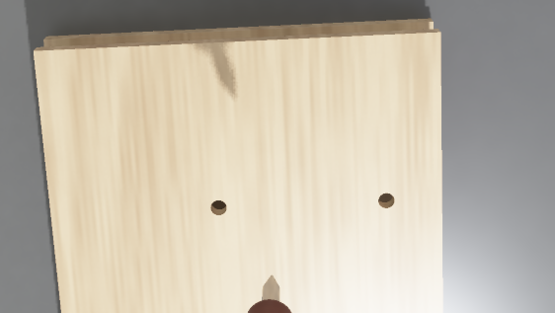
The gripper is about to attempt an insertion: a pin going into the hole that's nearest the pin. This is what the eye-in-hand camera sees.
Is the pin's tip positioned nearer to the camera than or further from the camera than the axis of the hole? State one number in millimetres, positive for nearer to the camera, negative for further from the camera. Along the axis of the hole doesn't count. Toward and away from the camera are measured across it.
-0.1
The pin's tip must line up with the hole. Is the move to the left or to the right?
Left
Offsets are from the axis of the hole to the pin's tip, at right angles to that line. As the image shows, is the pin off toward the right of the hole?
Yes
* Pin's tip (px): [271, 276]
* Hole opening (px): [218, 207]
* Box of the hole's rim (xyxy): [210, 200, 226, 215]
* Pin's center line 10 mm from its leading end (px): [270, 300]
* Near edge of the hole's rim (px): [219, 200]
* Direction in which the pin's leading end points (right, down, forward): [0.04, -0.26, 0.97]
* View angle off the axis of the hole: 24°
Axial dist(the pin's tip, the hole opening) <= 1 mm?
No
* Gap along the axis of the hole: 33.1 mm
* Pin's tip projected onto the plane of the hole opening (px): [271, 210]
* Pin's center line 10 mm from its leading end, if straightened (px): [272, 299]
